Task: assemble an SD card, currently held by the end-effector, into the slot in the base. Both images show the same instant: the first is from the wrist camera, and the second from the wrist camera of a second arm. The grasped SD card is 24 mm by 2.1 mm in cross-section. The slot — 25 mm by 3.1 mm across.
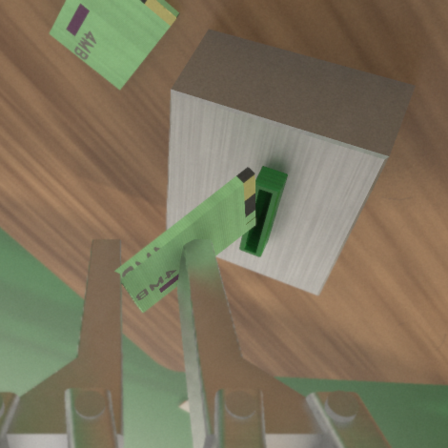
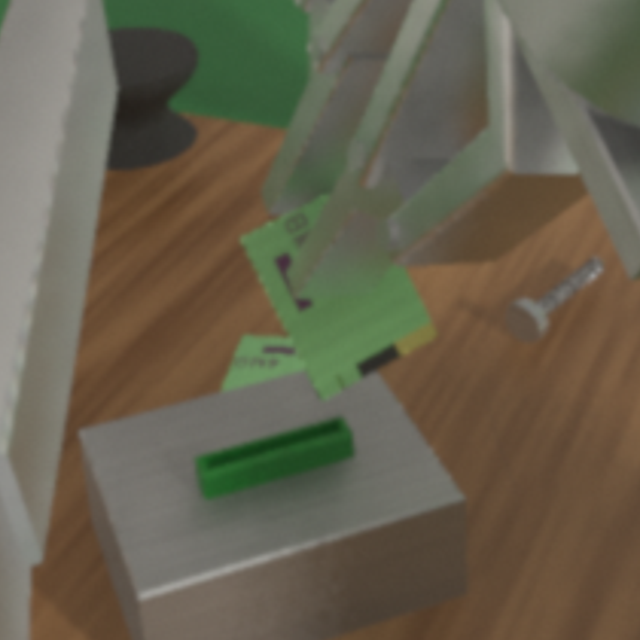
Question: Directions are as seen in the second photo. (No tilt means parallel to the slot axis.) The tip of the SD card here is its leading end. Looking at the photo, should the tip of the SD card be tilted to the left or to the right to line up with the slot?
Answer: To the left.

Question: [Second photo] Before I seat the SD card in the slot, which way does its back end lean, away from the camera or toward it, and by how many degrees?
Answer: Away from the camera, by 24 degrees.

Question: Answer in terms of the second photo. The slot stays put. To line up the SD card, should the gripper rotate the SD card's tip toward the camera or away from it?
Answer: Rotate the tip 24° away from the camera.

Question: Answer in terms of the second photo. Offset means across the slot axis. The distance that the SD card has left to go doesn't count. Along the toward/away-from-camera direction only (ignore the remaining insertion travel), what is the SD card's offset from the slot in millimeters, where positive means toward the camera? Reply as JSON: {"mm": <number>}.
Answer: {"mm": -7}

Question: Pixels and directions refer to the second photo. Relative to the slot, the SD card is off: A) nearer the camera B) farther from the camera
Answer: B

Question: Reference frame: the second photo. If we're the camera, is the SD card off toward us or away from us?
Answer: away from us

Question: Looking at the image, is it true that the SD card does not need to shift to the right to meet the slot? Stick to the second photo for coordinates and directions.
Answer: Yes

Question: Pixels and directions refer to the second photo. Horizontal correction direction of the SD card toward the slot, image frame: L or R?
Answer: L
